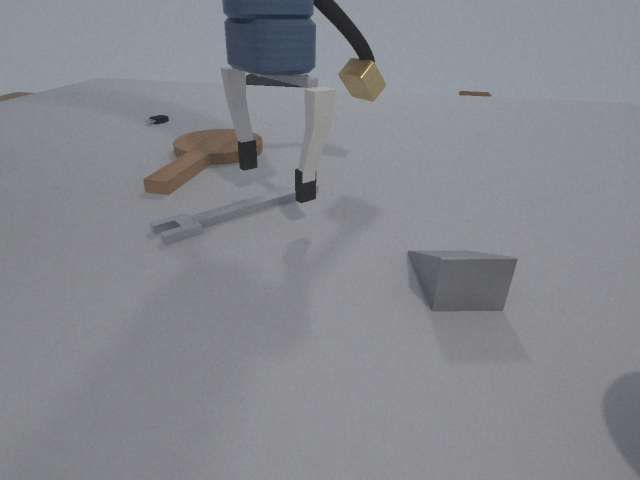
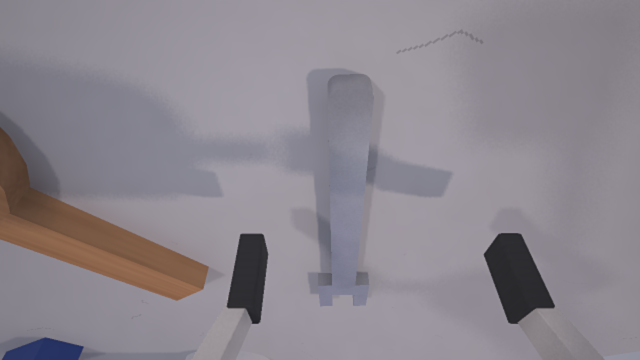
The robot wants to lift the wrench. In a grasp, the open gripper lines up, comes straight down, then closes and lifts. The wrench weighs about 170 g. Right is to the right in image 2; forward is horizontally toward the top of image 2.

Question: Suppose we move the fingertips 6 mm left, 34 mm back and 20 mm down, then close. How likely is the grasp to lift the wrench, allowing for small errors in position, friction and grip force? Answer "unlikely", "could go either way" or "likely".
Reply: could go either way

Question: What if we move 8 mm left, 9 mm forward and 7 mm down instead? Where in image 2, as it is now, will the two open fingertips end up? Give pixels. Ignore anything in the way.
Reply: (245, 216) and (471, 216)

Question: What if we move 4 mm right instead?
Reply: (276, 244) and (499, 244)
